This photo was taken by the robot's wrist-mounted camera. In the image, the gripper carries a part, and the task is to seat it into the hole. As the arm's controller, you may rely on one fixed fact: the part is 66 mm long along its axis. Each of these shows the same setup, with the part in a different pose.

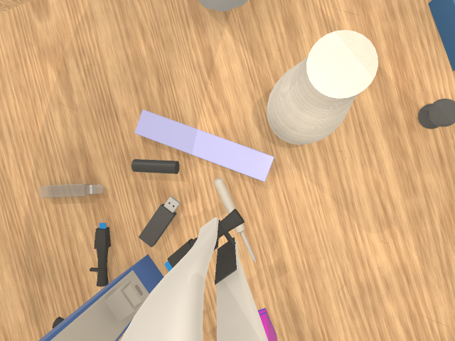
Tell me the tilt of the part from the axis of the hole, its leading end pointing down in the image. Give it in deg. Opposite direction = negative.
0

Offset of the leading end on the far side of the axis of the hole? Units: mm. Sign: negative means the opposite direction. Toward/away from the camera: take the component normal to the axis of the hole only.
3.4

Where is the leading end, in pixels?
(167, 267)

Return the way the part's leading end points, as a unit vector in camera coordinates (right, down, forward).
[-0.79, 0.60, 0.10]

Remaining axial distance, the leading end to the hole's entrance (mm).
25.6 mm

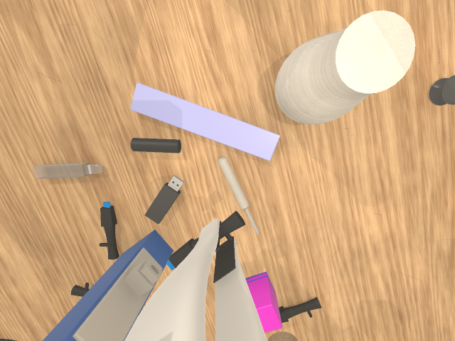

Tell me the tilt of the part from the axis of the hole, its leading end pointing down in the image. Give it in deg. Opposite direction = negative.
0

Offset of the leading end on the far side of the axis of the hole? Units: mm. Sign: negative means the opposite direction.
-3.2

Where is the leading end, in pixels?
(169, 266)

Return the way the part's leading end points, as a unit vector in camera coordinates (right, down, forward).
[-0.79, 0.58, 0.17]

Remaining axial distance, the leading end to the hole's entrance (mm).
14.7 mm

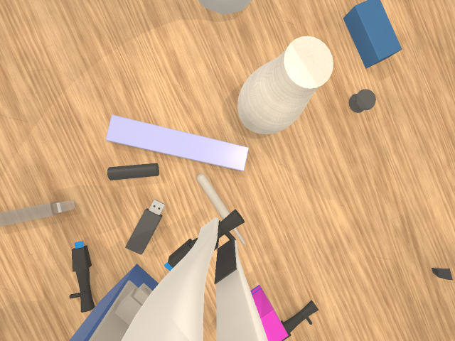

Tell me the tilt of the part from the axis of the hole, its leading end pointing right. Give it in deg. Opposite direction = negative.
-9

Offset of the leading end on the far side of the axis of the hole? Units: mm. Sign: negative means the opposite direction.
0.2

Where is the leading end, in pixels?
(167, 268)

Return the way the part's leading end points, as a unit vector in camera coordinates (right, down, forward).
[-0.79, 0.60, 0.10]

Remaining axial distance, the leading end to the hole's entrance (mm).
20.5 mm
